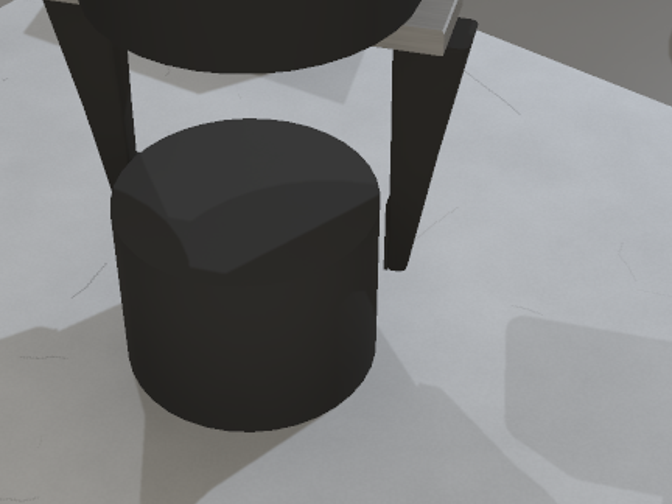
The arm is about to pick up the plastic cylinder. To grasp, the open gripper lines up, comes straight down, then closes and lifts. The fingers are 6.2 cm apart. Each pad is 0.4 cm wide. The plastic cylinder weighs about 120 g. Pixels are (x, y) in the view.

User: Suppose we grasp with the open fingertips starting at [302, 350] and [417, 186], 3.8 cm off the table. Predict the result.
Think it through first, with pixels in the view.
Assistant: Way in: clear.
The fingers overlap it by 0.7 cm from their tips.
They meet a corner or a slope.
That's too steep for friction to hold.
Answer: It slips out as the fingers close.
